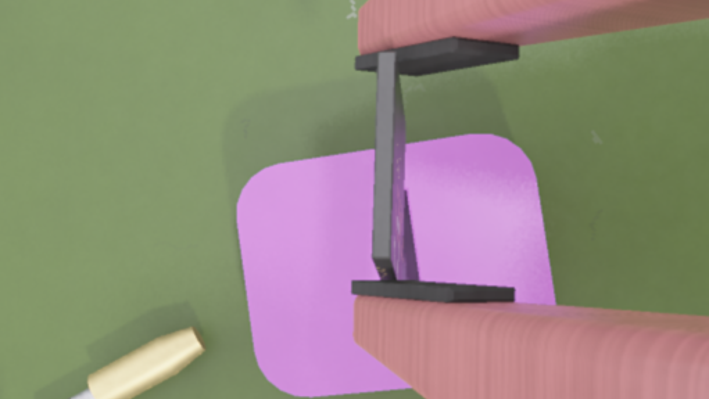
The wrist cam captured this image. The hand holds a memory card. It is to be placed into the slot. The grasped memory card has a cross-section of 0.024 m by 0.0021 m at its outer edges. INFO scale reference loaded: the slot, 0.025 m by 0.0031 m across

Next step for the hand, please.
Swing the memory card's back end 9° down in the image, pivoting on its leading end. Twist it 9° counterclockwise, as seen from its back end. Shift the memory card 0.6 mm right and 7.8 mm down in the image. Then push it straight in.
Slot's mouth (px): (407, 265)
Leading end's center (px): (396, 209)
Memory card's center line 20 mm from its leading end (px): (389, 176)
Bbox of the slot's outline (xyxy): [387, 189, 428, 341]
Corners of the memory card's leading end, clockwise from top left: (390, 126), (406, 126), (401, 295), (386, 294)
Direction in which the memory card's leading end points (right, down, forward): [0.31, 0.19, 0.93]
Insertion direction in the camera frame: [0.31, 0.04, 0.95]
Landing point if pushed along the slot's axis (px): (403, 218)
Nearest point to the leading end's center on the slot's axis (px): (401, 265)
